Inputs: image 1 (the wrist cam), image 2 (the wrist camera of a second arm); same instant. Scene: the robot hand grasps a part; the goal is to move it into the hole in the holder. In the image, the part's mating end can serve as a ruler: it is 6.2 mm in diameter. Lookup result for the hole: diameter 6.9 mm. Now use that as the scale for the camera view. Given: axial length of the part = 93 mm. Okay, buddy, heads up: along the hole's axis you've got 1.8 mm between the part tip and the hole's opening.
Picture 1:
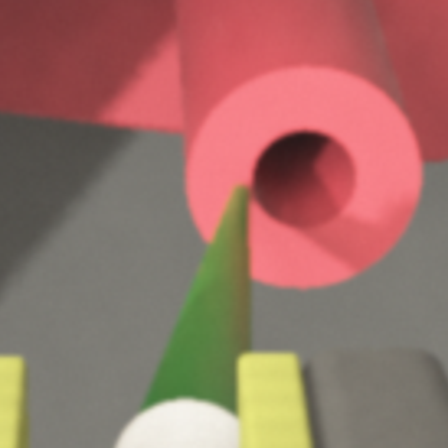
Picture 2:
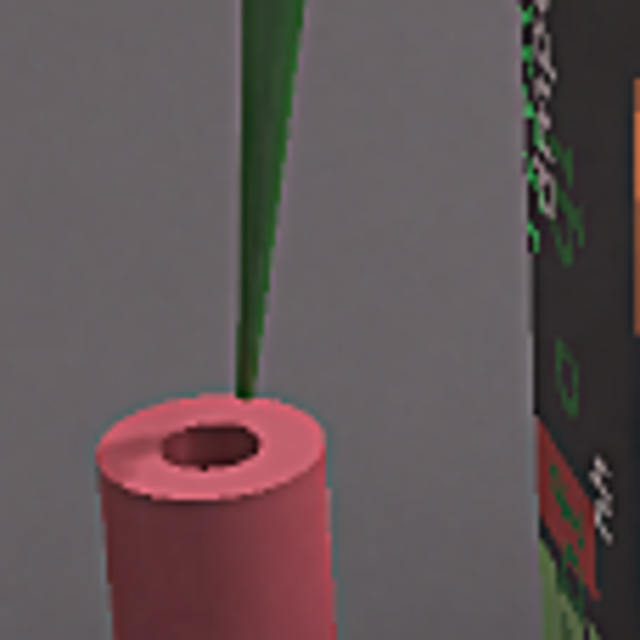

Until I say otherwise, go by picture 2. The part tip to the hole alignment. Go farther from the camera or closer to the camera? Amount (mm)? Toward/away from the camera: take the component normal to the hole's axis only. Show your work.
Picture 2: tip at [245, 396], hole at [210, 446]
Picture 1: tip at [240, 192], hole at [303, 179]
Let g be the gap along the axis, d the offset away from picture 2's camera, and s the offset to the right in picture 2
s ≈ 2.6 mm
In picture 2 it looks 3.1 mm out along the axis: 0.89 g + 0.45 d = 3.1
In picture 1 it looks -4.2 mm across the axis (right is positive): -0.87 d - 0.5 s = -4.2
Solving: g = 1.8 mm, d = 3.3 mm
So: closer, 3.3 mm

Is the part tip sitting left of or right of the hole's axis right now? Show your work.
Tip at [245, 396], hole at [210, 446]
Gap along the axis ≈ 1.8 mm
Pushed straight in, it lands at [247, 421]
Its miss has a component of 38.9 px right
Scale that way ≈ 14.87 px/mm
Offset = 38.9 / 14.87 = 2.6 mm
So: right

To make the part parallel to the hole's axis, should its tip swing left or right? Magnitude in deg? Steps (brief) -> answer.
Tip at [245, 396]
20 mm back along its center line: [265, 118]
If it were straight, that would be at [225, 120]
The difference has a component of 40.1 px right
At about 15.38 px/mm, that's 40.1 / 15.38 = 2.6 mm
Its back end leans asin(2.6 / 20) = 7° that way, so its tip points left
So: right, 7°
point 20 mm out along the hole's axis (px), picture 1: [325, 296]
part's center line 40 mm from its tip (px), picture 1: [201, 397]
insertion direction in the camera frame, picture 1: [-0.01, -0.48, 0.88]
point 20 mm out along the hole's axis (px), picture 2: [188, 169]
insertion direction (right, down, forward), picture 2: [0.06, 0.86, 0.51]
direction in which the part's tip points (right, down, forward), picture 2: [-0.07, 0.87, 0.49]
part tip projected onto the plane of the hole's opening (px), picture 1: [239, 183]

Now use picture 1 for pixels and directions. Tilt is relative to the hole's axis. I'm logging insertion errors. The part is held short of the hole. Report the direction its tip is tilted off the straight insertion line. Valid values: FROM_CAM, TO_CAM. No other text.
FROM_CAM

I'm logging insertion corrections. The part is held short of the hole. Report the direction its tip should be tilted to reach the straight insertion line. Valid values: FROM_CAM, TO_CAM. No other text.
TO_CAM
